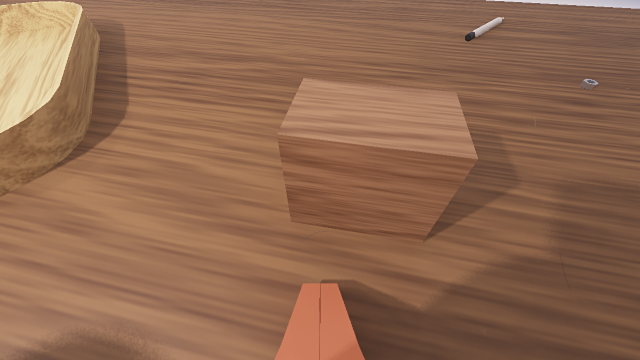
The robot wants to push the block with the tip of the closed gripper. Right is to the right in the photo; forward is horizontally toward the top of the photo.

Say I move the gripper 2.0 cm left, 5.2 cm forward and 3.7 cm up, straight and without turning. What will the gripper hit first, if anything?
The block

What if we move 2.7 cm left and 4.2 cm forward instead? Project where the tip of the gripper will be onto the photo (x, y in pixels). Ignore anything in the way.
(269, 207)
